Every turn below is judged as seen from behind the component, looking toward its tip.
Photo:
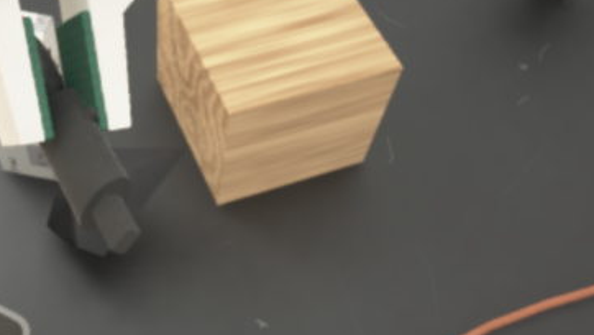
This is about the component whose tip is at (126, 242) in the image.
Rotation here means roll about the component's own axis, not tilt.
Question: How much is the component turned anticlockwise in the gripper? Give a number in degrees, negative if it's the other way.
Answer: 32
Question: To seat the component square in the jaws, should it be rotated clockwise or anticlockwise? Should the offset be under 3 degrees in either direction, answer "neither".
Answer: clockwise
